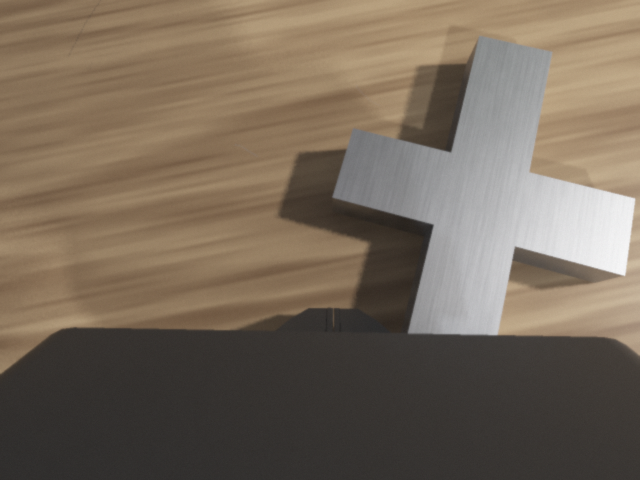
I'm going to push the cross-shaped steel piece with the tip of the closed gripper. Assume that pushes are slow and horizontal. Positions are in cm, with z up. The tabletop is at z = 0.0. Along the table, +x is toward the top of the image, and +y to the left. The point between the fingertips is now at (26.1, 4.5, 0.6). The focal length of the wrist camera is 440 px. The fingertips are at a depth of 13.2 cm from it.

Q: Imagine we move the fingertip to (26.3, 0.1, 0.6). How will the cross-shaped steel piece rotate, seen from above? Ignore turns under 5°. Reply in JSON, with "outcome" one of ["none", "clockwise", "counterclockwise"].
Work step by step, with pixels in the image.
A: The push goes from (333, 318) to (480, 308).
In the image, it goes mostly right.
The center of mass is at (474, 205).
The push's line passes below the center of mass.
Pushing right, below the center of mass, turns it counterclockwise.
Answer: {"outcome": "counterclockwise"}

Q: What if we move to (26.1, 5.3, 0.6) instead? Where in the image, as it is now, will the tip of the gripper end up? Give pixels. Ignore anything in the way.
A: (308, 318)
